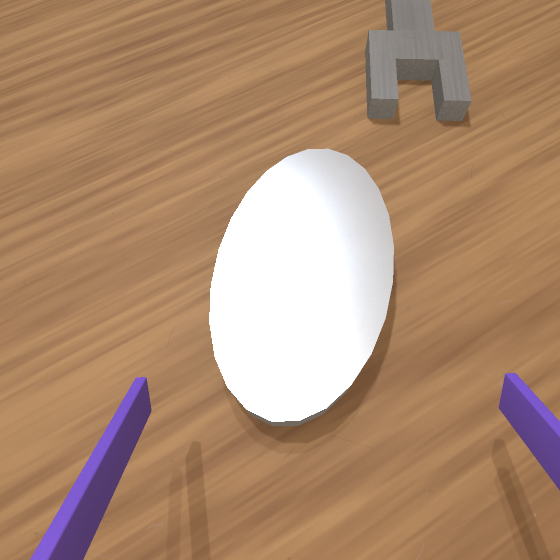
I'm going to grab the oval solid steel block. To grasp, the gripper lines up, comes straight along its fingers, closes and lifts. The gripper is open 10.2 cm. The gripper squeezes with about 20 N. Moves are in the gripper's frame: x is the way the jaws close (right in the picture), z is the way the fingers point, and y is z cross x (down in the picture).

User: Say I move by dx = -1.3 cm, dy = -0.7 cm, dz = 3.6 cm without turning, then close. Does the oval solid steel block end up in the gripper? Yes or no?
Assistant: No
